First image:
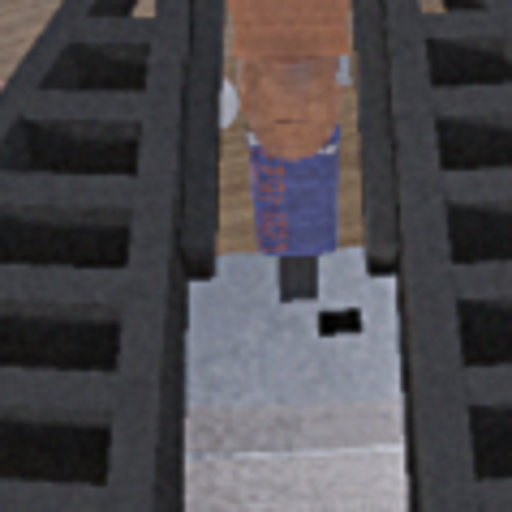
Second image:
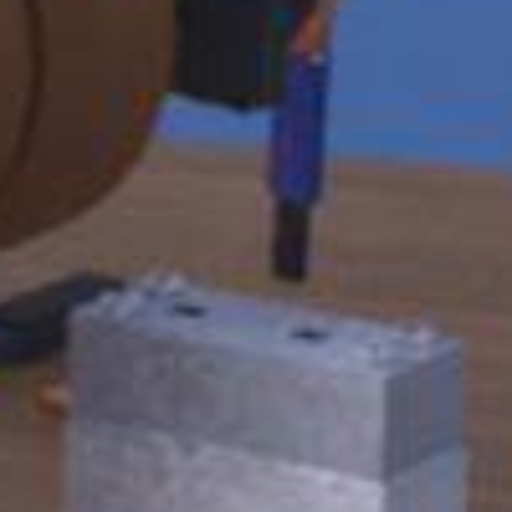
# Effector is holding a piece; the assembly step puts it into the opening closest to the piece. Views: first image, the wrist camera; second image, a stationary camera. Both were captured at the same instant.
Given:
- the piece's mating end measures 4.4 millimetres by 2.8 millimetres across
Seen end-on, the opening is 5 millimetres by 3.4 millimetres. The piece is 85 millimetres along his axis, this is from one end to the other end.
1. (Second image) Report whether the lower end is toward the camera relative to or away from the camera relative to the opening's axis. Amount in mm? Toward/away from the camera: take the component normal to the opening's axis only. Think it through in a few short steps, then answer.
The second image: lower end at (288, 278), opening at (309, 335)
The first image: lower end at (298, 291), opening at (339, 322)
Let g be the gap along the axis, d the offset away from the second image's camera, and s the offset to the right in the second image
s ≈ -3.1 mm
In the second image it looks 8.1 mm out along the axis: 0.96 g + 0.29 d = 8.1
In the first image it looks 4.4 mm out along the axis: 0.46 g + 0.8 d + 0.39 s = 4.4
Solving: g = 7.6 mm, d = 2.6 mm
=> Away, 2.6 mm

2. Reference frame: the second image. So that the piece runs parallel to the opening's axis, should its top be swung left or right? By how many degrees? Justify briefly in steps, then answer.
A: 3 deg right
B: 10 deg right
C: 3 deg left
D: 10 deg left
Lower end at (288, 278)
30 mm back along its center line: (301, 79)
If it were straight, that would be at (290, 73)
The difference has a component of 10.3 px right
At about 7.12 px/mm, that's 10.3 / 7.12 = 1.4 mm
Its top leans asin(1.4 / 30) = 3° that way, so its lower end points left
=> C

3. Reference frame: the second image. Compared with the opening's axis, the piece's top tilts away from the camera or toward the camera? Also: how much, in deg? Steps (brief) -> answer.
If it were straight, the piece would be seen about 74° from end-on
It's seen about 69° from end-on
Its top leans 74 - 69 = 5° toward the camera, so its lower end points away from the camera
=> Toward, 5 deg

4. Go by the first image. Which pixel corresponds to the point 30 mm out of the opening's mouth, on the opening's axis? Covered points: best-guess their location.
(316, 193)

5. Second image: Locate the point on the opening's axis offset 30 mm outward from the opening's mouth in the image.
(312, 131)

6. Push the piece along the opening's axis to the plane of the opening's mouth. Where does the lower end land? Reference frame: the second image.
(287, 329)

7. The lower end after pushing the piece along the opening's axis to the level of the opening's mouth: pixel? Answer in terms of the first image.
(305, 320)
